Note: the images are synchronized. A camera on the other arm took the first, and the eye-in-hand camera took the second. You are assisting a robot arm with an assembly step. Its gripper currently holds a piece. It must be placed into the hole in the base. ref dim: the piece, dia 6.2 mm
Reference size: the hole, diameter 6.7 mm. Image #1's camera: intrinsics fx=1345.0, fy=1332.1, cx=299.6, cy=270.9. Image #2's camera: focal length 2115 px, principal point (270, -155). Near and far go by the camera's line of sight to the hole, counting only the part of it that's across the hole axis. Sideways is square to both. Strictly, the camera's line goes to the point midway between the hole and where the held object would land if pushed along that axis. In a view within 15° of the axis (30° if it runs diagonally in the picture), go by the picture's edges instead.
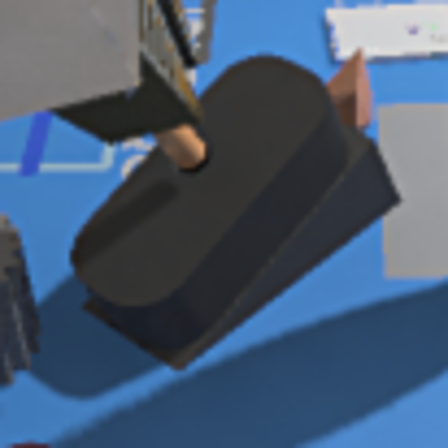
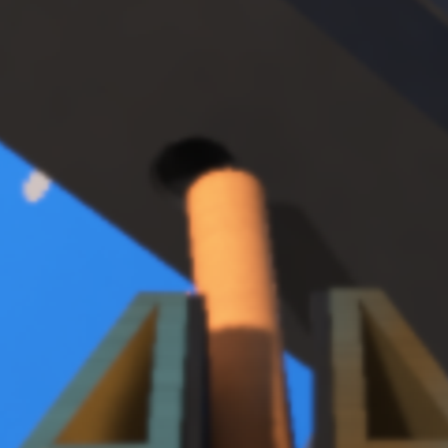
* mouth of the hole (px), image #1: (190, 158)
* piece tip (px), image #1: (189, 153)
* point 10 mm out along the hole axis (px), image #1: (173, 128)
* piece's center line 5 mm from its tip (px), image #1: (178, 141)
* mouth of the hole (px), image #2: (196, 174)
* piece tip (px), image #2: (226, 197)
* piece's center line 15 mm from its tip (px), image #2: (241, 340)
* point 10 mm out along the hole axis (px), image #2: (192, 253)
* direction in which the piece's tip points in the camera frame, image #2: [-0.09, -0.59, 0.80]
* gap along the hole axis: 5 mm
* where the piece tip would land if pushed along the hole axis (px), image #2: (227, 162)
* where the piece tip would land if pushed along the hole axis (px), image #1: (197, 167)

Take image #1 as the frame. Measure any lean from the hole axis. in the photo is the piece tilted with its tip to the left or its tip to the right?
right

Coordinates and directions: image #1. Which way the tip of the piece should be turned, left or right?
It should be turned to the left.

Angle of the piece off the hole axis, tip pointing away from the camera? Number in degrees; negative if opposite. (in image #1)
3

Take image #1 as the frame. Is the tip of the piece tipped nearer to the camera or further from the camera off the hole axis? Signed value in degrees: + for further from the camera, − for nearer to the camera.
3

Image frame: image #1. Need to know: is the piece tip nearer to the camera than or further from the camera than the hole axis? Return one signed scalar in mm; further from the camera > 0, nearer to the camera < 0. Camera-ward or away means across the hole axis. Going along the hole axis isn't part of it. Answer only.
-3

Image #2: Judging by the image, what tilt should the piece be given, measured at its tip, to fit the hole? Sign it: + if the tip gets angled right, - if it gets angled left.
6°
